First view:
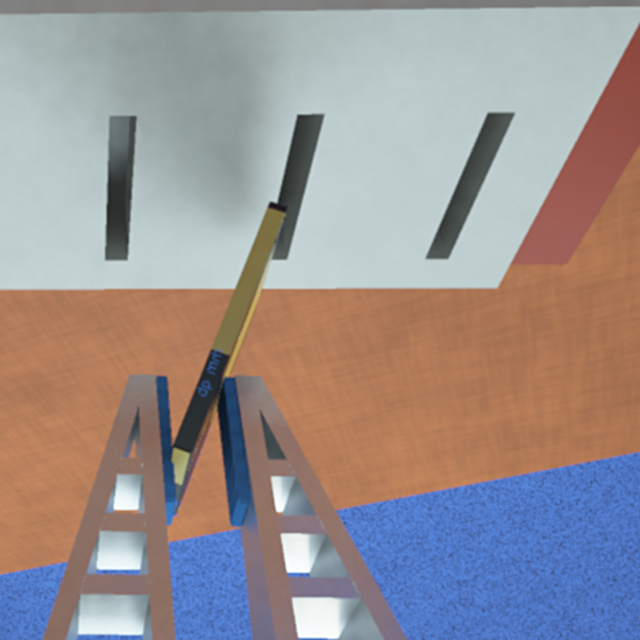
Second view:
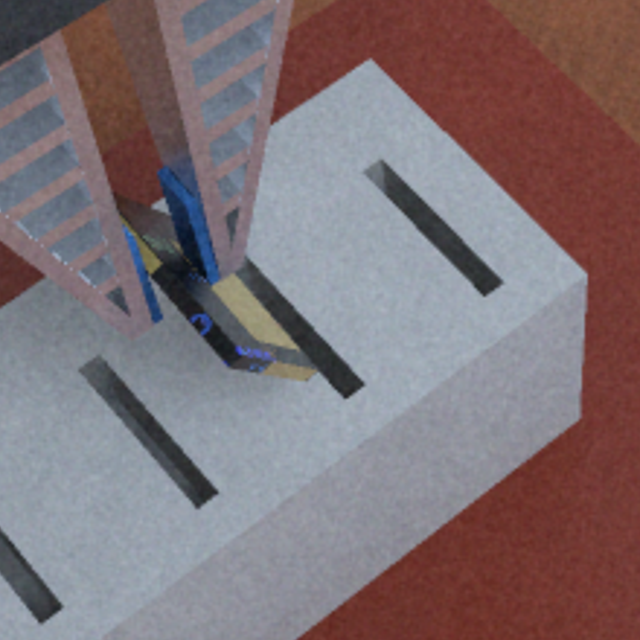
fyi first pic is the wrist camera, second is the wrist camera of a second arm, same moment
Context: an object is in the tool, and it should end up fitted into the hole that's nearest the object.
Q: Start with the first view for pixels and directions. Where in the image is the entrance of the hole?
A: (291,193)

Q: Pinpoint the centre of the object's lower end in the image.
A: (262,258)

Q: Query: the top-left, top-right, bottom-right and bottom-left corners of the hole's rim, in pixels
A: (297,114), (325,113), (287,260), (263,260)

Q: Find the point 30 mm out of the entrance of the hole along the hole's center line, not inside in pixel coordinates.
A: (327,373)

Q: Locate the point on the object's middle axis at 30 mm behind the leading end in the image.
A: (180,469)

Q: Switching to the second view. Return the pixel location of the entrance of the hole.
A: (293,325)

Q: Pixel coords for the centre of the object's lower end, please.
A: (249,302)

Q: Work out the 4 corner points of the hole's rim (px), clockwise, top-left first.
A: (223,267), (244,253), (366,384), (345,400)

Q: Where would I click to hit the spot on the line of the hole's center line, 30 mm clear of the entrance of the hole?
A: (266,197)

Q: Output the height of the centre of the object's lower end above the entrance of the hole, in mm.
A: 11.8 mm

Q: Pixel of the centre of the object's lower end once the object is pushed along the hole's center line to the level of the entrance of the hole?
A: (261,348)

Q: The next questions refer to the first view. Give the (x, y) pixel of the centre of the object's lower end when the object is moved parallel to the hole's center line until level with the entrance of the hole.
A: (252,193)

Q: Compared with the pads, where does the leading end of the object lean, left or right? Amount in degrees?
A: Right, 22 degrees

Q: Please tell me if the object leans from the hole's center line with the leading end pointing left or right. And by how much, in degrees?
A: Right, 25 degrees

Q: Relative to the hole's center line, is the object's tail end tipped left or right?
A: Left

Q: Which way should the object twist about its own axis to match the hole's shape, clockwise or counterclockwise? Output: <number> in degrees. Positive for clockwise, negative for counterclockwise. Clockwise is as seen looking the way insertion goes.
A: -1

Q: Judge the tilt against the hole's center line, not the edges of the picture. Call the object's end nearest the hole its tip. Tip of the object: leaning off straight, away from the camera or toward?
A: Toward
